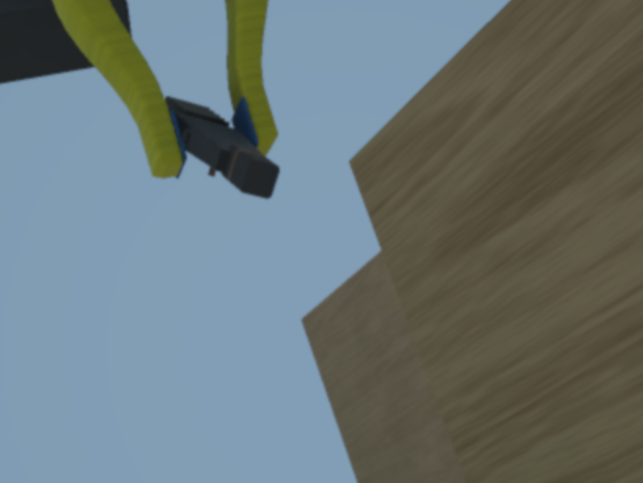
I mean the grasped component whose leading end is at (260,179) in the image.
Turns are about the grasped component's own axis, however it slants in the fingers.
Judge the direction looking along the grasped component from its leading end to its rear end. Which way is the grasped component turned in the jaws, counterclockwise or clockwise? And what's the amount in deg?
clockwise, 26°

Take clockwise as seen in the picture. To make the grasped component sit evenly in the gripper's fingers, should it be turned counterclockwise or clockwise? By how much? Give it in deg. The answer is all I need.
counterclockwise, 26°

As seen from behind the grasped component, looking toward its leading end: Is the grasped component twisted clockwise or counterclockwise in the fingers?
counterclockwise

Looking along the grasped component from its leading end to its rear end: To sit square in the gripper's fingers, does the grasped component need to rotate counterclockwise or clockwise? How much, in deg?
counterclockwise, 26°
